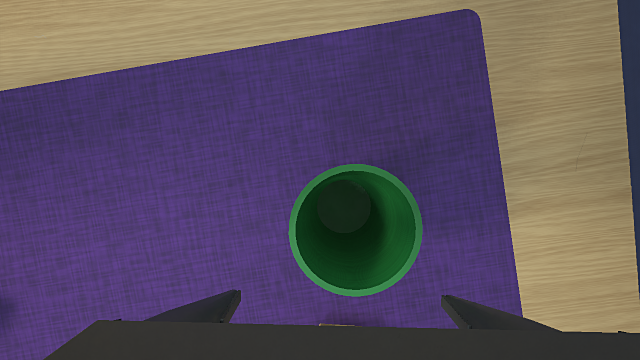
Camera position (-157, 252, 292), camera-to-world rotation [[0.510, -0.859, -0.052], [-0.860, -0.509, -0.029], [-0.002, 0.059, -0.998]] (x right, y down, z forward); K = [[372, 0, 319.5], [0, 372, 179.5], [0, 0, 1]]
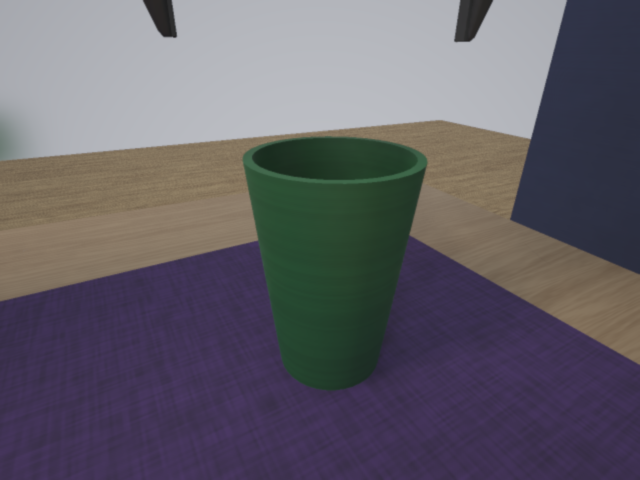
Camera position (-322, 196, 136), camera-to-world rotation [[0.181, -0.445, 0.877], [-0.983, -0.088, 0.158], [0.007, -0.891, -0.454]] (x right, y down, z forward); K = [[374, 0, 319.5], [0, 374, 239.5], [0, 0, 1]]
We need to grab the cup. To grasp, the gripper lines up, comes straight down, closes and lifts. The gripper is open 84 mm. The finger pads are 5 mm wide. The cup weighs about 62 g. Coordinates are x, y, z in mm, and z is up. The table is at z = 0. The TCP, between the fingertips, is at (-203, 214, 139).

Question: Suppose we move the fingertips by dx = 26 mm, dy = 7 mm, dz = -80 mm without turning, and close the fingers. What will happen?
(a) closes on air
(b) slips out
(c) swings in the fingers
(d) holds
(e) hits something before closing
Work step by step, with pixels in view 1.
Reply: Open fingertips: (279, 208) and (412, 211)
Their height above the table: 59 mm
Way in: clear.
The fingers overlap it by 41 mm from their tips.
Width at the pads: 66 mm
Once gripped, the pads press on it head-on.
Weight: about 62 g
Center of mass: (348, 215), 5 mm horizontally from the middle of where it's gripped
The pads can hold that.
Answer: d

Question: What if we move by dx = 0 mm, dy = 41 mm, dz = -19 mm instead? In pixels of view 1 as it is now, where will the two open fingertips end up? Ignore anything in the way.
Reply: (173, 236) and (353, 241)

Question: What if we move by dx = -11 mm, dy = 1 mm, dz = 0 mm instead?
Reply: (226, 315) and (425, 320)
